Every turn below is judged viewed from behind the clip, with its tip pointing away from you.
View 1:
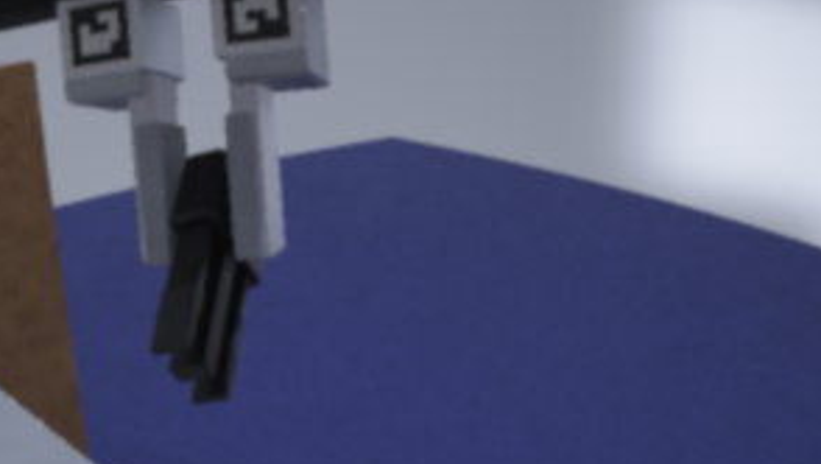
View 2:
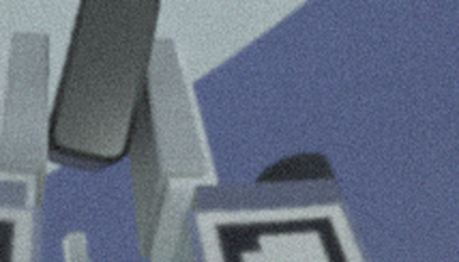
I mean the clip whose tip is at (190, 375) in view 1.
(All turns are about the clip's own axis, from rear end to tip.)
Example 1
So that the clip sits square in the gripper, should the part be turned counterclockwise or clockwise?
counterclockwise
